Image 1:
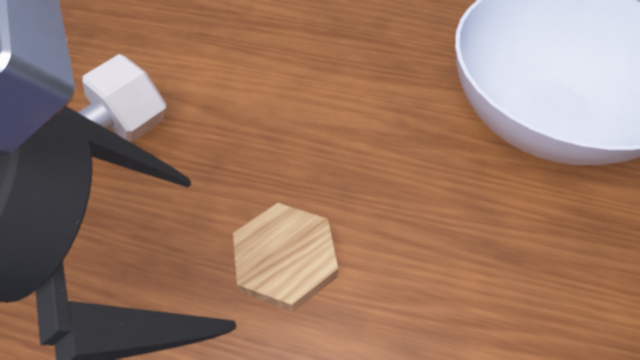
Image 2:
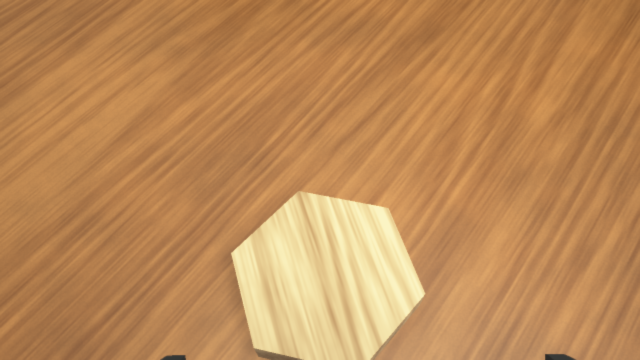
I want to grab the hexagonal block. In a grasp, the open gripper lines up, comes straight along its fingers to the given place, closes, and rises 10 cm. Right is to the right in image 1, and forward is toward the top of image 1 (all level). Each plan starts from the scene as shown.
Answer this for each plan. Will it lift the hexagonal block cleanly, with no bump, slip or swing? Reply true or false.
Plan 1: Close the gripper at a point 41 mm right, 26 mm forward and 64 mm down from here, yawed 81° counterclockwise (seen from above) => true
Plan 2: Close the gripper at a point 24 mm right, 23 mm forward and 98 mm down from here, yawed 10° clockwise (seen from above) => false
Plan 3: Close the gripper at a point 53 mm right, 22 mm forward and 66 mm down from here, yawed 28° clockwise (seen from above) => true
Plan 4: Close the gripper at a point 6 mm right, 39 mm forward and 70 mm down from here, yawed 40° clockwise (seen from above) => false
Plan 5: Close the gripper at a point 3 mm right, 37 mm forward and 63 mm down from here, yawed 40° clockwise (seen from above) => false
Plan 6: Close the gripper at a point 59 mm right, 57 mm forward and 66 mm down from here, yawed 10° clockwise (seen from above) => false
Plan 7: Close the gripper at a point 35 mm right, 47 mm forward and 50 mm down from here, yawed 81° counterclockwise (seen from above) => false
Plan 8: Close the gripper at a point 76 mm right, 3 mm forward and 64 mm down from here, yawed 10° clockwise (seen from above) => false
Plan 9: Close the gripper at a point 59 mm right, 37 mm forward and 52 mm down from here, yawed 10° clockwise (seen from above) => false
